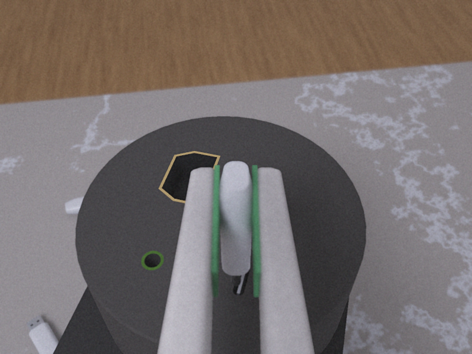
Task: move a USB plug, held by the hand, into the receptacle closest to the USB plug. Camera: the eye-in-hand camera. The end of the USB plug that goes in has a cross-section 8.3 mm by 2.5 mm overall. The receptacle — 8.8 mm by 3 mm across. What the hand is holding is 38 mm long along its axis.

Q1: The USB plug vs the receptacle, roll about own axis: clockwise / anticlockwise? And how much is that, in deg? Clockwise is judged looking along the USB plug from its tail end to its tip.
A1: 14 deg anticlockwise
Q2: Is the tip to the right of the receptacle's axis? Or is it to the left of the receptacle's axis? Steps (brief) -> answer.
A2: Tip at (235,272), receptacle at (241,280)
Gap along the axis ≈ 4.2 mm
Pushed straight in, it lands at (235,280)
Its miss has a component of 5.3 px to the left
Scale that way ≈ 3.75 px/mm
Offset = 5.3 / 3.75 = 1.4 mm
=> left
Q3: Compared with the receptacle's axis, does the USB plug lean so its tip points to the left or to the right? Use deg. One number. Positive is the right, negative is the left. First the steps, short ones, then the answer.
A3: Tip at (235,272)
30 mm back along its center line: (235,200)
If it were straight, that would be at (235,200)
The difference has a component of 0.0 px to the left
At about 4.7 px/mm, that's 0.0 / 4.7 = 0.0 mm
Its tail end leans asin(0.0 / 30) = 0° that way
=> 0
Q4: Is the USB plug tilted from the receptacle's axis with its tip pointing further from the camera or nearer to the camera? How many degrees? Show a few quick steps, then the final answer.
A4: If it were straight, the USB plug would be seen about 30° from end-on
It's seen about 30° from end-on
Its tail end leans 30 - 30 = 0°
=> 0 deg
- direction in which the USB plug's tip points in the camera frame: [0.00, 0.66, 0.75]
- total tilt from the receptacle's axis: 0 deg
